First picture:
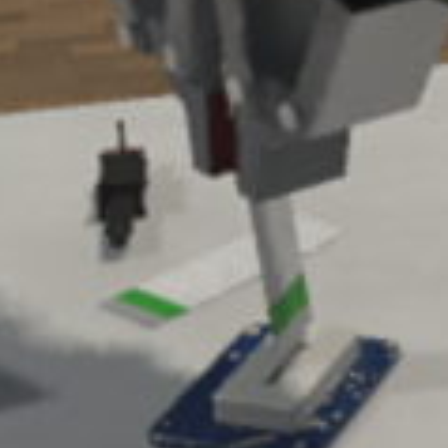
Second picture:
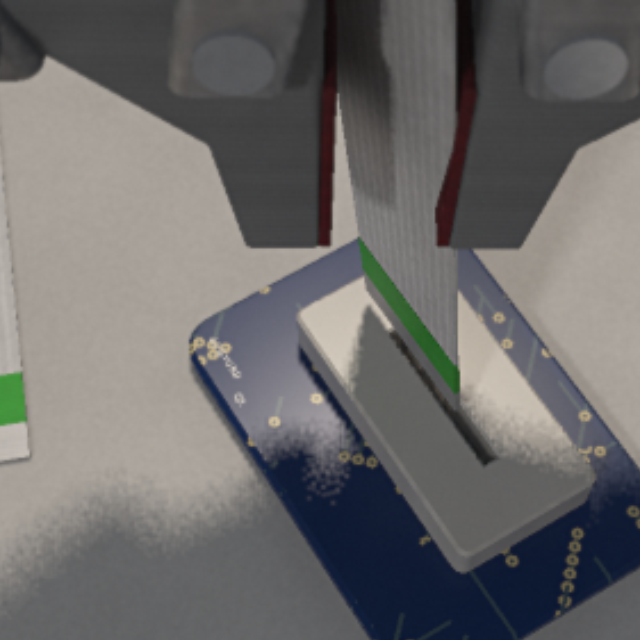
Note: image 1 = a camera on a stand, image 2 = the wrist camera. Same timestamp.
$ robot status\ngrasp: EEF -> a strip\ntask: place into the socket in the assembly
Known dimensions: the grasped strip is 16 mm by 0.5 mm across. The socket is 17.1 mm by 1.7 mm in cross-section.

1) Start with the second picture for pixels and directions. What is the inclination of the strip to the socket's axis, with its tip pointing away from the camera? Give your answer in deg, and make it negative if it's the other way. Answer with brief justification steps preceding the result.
Tip at [411, 348]
30 mm back along its center line: [396, 171]
If it were straight, that would be at [429, 152]
The difference has a component of 21.6 px toward the camera
At about 11.02 px/mm, that's 21.6 / 11.02 = 2.0 mm
Its top leans asin(2.0 / 30) = 4° that way, so its tip points away from the camera
Final answer: +4

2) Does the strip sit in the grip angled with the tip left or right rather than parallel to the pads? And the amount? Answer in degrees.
Right, 7°

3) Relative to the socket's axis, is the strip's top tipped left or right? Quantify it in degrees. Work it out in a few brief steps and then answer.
Tip at [411, 348]
30 mm back along its center line: [396, 171]
If it were straight, that would be at [429, 152]
The difference has a component of 30.7 px left
At about 13.23 px/mm, that's 30.7 / 13.23 = 2.3 mm
Its top leans asin(2.3 / 30) = 4° that way, so its tip points right
Final answer: Left, 4°

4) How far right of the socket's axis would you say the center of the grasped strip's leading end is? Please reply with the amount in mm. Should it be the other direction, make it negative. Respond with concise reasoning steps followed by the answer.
Tip at [411, 348], socket at [442, 392]
Gap along the axis ≈ 2.0 mm
Pushed straight in, it lands at [411, 358]
Its miss has a component of 35.7 px left
Scale that way ≈ 10.13 px/mm
Offset = 35.7 / 10.13 = 3.5 mm
Final answer: -3.5

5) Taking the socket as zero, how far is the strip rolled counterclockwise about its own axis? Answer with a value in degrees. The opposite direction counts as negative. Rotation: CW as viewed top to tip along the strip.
0

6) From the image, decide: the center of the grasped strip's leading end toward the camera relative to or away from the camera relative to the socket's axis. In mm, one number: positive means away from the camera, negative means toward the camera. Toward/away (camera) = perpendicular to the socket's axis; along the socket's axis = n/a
+3.4

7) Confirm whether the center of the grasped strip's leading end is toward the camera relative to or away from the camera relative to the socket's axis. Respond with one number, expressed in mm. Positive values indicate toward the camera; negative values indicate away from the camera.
-3.4

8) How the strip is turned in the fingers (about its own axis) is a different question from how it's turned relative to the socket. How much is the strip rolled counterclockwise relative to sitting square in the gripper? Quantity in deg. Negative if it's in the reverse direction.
+32
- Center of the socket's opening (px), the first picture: [287, 361]
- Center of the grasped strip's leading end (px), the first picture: [294, 339]
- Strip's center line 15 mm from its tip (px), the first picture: [281, 264]
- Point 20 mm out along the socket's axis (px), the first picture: [280, 261]
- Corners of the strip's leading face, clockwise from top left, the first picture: [309, 320], [312, 320], [279, 358], [276, 358]
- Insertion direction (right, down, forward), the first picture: [0.04, 0.90, 0.43]
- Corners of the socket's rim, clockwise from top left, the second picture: [389, 331], [403, 324], [498, 456], [484, 464]
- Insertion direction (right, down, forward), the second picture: [0.02, 0.35, 0.94]
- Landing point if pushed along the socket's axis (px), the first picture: [295, 349]
